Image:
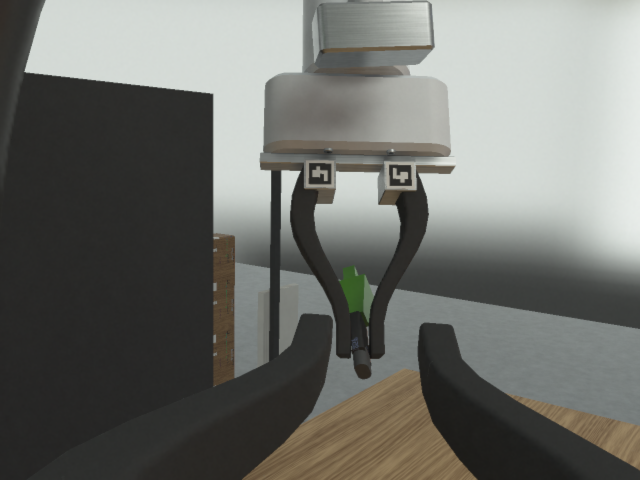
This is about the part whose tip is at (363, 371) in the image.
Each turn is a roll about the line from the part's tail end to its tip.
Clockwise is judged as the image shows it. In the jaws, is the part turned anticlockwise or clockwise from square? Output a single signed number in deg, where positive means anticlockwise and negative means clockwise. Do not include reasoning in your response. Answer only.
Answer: 21
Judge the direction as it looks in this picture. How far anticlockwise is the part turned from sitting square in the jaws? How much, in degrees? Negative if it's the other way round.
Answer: 21
